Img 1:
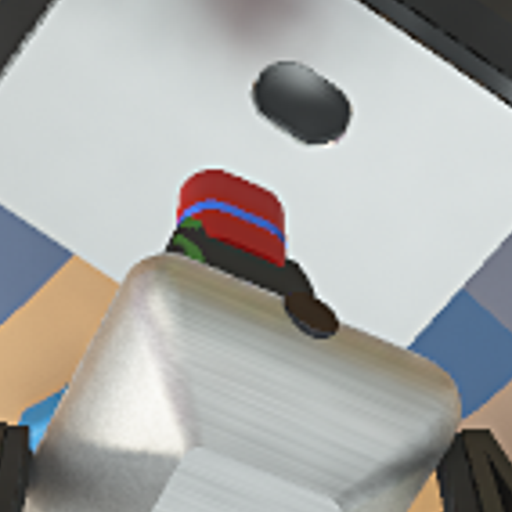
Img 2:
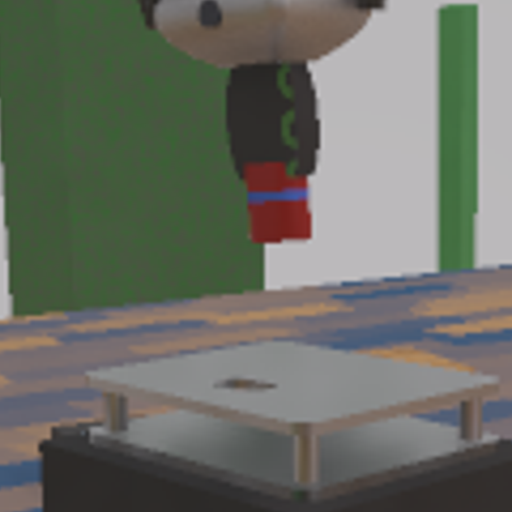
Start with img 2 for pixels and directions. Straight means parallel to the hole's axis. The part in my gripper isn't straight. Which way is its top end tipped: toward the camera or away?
Away from the camera.
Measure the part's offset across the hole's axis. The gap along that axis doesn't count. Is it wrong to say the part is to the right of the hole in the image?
No
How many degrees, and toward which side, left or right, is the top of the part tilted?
3 degrees, left
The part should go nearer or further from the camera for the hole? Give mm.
Further, 1.6 mm.
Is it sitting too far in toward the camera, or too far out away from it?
Too far in toward the camera
